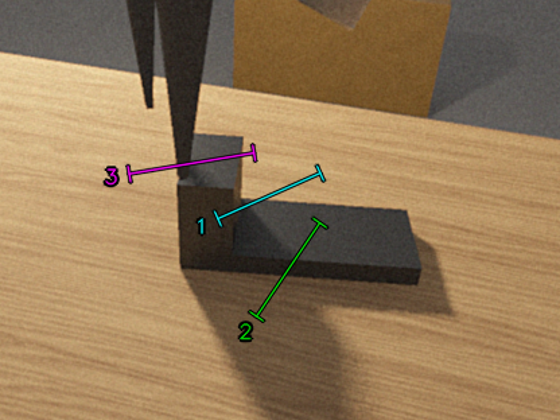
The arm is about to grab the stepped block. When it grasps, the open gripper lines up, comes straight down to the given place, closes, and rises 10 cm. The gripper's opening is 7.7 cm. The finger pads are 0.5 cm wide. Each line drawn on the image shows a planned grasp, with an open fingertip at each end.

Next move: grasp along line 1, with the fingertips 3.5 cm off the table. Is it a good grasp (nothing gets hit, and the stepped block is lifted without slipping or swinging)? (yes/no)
no
